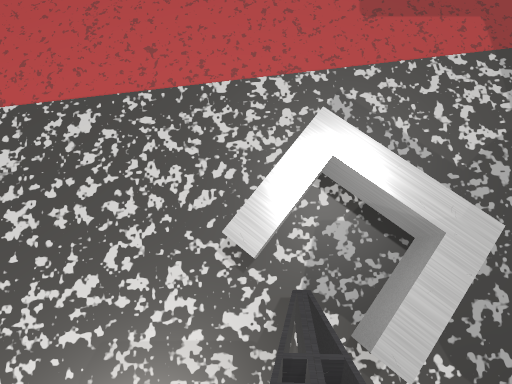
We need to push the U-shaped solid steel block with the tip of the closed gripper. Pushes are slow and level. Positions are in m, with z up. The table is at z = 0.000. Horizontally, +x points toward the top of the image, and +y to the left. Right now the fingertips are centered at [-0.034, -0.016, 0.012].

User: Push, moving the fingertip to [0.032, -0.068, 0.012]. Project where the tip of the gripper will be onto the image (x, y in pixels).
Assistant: [409, 150]

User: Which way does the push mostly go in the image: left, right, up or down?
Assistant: up

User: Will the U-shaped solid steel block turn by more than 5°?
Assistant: No.
